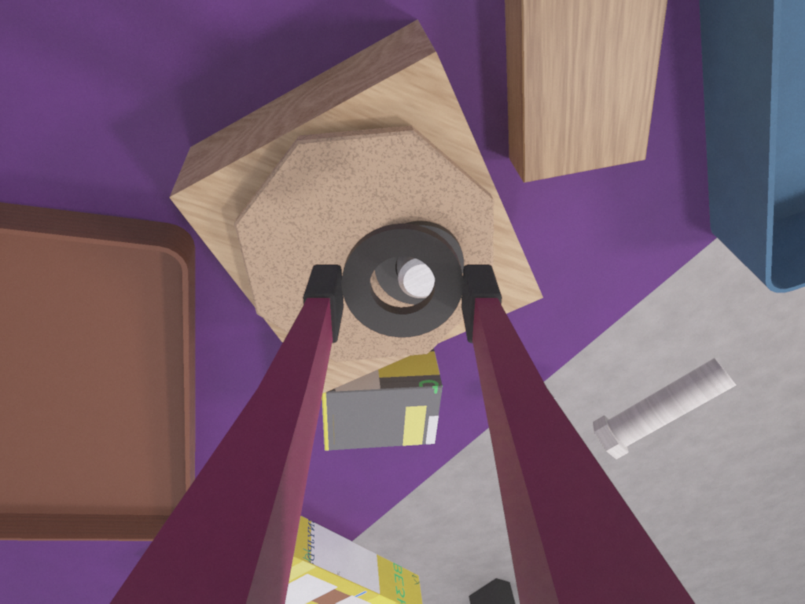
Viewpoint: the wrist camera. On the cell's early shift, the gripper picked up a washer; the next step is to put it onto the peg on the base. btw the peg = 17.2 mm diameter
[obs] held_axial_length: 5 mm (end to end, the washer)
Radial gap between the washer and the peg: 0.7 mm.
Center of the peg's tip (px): (421, 280)
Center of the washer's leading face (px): (402, 279)
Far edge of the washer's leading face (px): (410, 329)
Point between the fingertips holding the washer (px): (402, 287)
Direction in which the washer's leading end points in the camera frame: [0.00, -0.48, 0.88]
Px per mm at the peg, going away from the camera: 2.4
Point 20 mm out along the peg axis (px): (426, 310)
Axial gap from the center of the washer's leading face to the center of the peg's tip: 37 mm
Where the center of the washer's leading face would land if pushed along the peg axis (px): (396, 225)
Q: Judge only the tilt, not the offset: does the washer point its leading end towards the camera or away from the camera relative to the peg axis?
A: Away
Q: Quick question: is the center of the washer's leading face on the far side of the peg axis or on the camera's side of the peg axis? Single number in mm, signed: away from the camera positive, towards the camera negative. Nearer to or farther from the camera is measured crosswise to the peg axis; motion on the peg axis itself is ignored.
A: -23
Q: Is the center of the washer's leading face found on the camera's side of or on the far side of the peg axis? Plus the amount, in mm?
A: 23 mm to the camera's side
